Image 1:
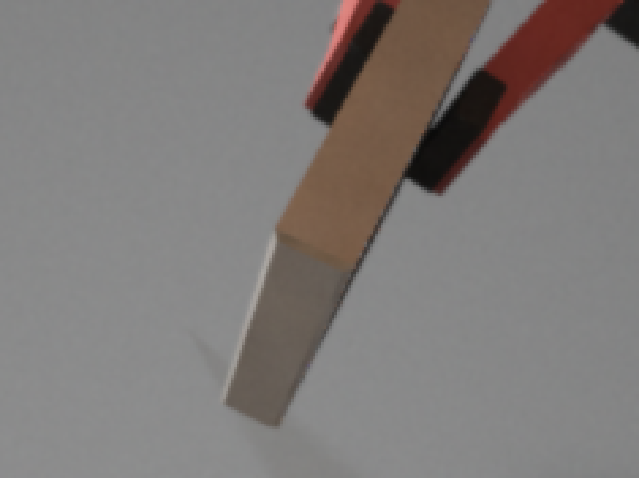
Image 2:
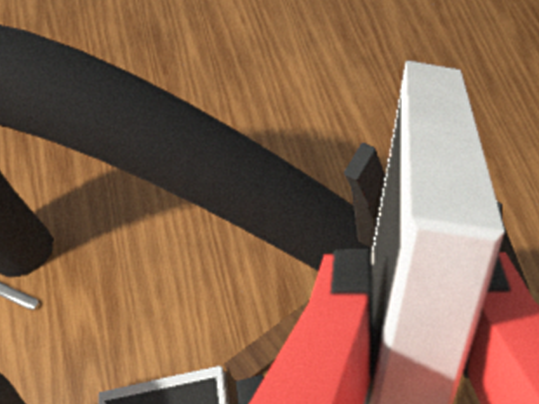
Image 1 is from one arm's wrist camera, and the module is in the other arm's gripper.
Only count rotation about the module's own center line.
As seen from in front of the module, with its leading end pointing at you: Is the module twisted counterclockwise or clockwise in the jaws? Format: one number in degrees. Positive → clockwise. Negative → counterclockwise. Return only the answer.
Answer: -9.4

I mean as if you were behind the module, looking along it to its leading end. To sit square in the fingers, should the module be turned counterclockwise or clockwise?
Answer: Counterclockwise

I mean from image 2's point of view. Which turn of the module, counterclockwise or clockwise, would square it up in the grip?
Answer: Counterclockwise
